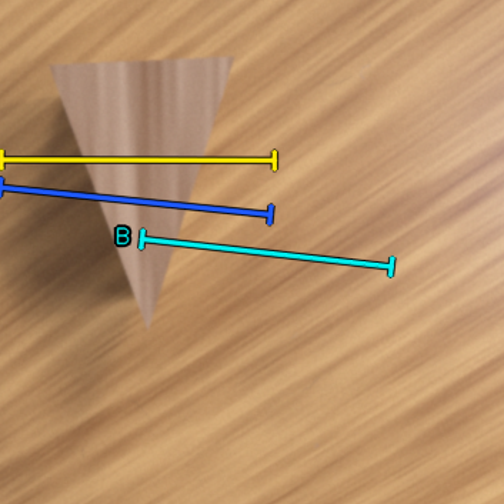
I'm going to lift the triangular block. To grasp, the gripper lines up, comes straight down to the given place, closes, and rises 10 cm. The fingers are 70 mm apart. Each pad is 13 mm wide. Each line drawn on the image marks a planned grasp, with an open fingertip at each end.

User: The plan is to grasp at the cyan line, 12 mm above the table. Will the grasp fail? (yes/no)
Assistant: yes
